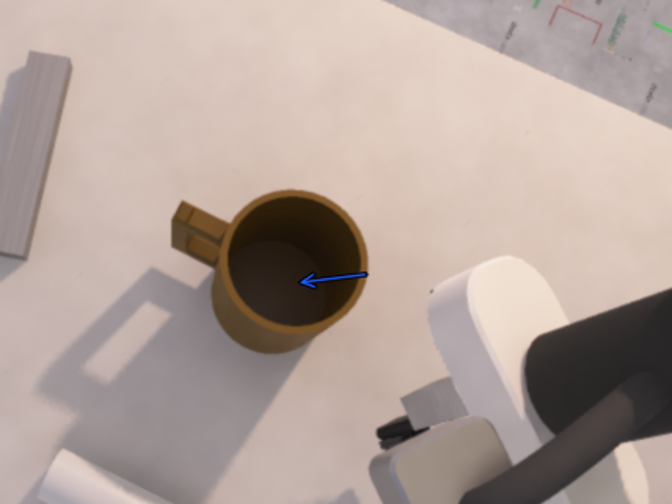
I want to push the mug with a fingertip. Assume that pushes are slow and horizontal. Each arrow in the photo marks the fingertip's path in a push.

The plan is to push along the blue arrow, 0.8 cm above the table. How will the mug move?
It slides along with almost no turn.
